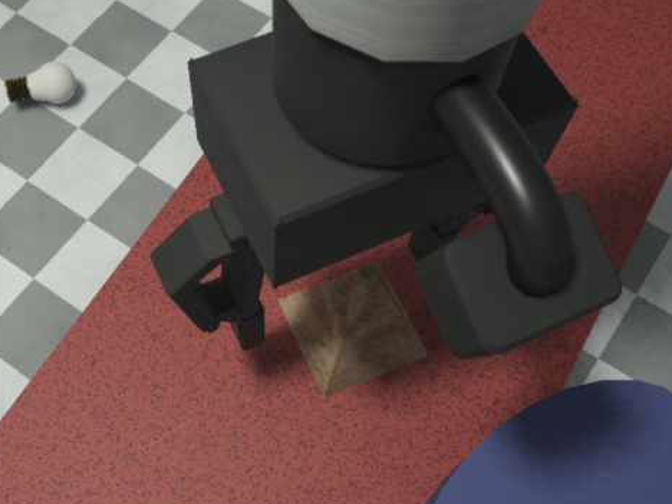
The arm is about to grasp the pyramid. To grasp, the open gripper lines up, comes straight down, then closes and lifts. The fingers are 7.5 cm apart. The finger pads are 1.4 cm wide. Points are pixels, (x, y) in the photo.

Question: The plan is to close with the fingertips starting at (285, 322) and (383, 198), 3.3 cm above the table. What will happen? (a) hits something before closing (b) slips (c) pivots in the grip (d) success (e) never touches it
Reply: b
